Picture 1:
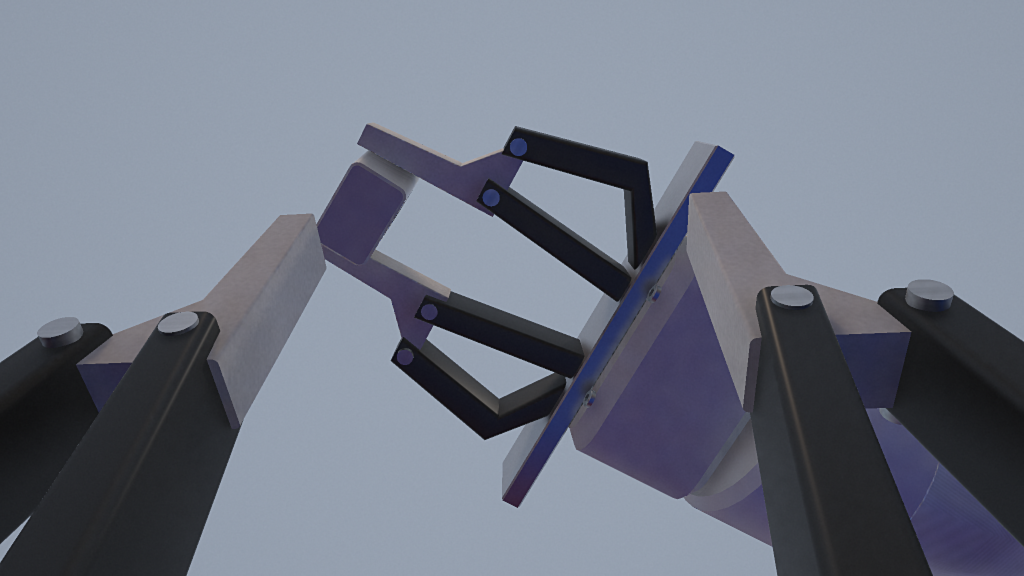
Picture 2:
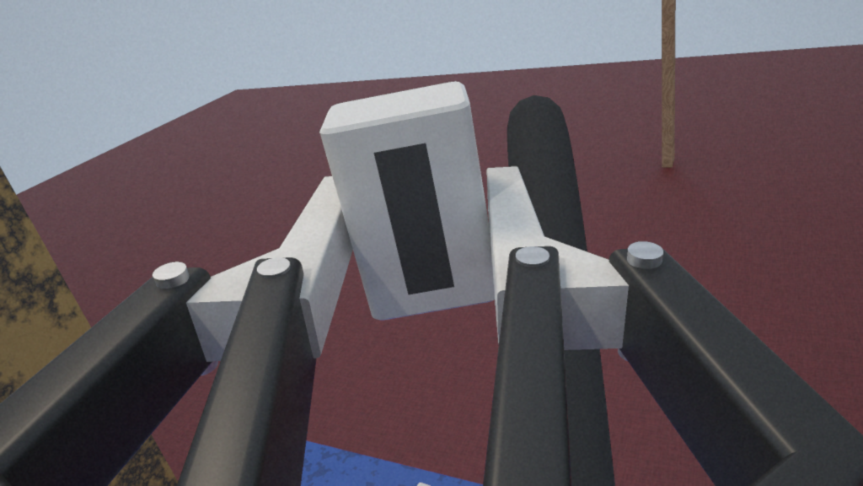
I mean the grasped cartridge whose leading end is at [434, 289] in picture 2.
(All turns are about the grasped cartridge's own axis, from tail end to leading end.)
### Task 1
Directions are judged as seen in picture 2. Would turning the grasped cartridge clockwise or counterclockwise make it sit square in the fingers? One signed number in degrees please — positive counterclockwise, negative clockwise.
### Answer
-4.4
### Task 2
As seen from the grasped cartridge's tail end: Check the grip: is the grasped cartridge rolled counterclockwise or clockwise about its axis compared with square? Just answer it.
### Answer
Counterclockwise
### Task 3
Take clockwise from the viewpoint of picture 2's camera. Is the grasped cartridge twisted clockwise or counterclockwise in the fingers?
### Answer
Counterclockwise
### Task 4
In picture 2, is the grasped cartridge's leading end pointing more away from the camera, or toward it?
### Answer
Away
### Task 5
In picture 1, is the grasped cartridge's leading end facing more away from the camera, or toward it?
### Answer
Toward
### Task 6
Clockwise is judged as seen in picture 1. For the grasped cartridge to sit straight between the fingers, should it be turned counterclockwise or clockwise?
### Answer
Counterclockwise
